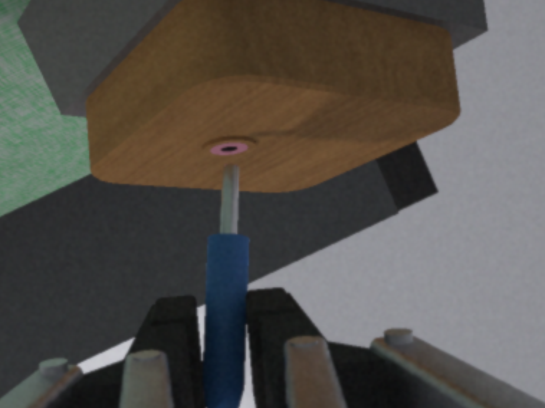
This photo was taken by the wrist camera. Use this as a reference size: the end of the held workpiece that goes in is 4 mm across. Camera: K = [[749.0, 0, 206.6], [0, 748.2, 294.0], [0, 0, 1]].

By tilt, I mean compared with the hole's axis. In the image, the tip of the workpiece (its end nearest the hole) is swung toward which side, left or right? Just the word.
right

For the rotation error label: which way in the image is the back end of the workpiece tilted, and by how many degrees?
Left, 7°

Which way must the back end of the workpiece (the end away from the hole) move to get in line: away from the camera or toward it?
Away from the camera

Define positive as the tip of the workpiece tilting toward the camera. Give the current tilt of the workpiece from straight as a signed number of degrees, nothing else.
-4

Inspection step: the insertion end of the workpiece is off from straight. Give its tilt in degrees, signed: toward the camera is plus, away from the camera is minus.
-4°

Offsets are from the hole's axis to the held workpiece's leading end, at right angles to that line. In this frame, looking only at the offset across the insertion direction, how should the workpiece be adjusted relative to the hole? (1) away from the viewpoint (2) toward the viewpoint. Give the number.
1

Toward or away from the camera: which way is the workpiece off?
Toward the camera
